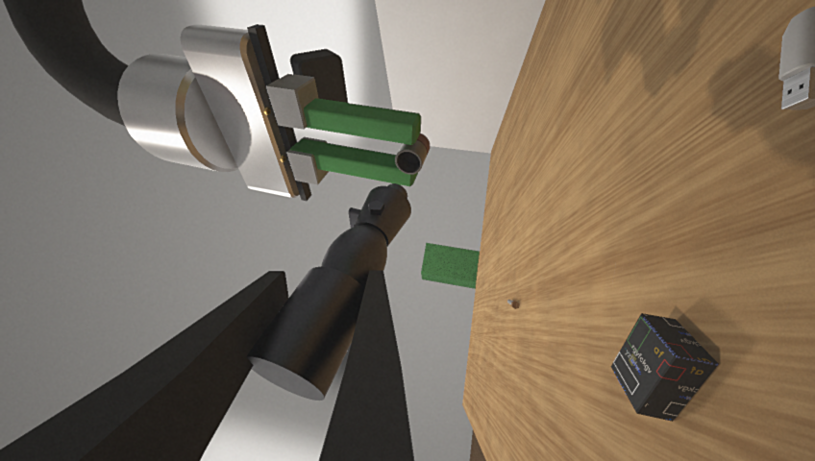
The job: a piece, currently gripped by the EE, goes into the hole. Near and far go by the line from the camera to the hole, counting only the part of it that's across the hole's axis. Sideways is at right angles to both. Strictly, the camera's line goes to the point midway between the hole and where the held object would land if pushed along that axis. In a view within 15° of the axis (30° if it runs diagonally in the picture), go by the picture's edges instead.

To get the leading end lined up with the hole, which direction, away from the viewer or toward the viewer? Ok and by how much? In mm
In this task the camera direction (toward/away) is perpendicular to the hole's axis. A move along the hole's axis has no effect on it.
1 mm toward

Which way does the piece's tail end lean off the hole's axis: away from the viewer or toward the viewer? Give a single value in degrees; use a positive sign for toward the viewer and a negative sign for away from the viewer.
1.2

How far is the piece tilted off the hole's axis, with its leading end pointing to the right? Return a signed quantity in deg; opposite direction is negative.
3.2

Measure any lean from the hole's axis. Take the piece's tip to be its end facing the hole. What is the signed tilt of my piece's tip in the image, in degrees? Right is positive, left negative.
3.2°

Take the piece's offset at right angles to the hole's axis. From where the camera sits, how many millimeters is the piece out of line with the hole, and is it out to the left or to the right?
2 mm, to the right

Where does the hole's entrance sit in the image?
[408, 162]

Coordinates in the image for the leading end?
[396, 193]

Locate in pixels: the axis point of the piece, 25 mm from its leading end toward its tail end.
[379, 222]

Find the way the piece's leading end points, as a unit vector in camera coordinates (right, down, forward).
[0.31, -0.65, 0.69]

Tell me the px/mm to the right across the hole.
1.7

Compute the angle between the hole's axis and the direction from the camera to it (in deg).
35.3

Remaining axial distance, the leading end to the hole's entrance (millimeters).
29 mm

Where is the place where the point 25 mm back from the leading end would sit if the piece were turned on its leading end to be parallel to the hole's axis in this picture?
[381, 224]

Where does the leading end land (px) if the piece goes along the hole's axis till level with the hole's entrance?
[410, 164]
